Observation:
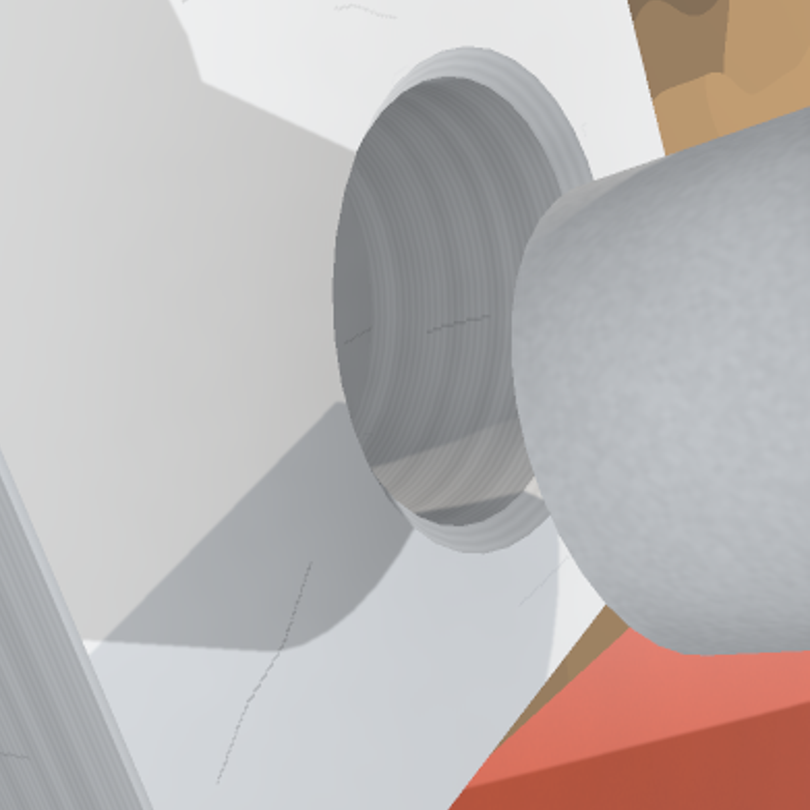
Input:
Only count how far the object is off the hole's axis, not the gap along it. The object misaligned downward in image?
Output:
Yes
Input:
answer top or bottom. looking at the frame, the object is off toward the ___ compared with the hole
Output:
bottom
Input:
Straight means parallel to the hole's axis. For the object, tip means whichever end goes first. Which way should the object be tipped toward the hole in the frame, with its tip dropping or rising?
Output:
rising
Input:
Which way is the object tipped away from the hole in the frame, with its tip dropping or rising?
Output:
dropping
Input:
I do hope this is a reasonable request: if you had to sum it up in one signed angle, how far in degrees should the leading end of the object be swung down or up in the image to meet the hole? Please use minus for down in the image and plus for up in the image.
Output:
+12°
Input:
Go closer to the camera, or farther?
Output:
Closer.
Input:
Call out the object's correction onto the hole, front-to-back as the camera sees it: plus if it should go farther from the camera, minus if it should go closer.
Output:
-0.6 mm
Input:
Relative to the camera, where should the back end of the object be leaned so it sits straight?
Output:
Away from the camera
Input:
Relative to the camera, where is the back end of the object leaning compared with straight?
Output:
Toward the camera
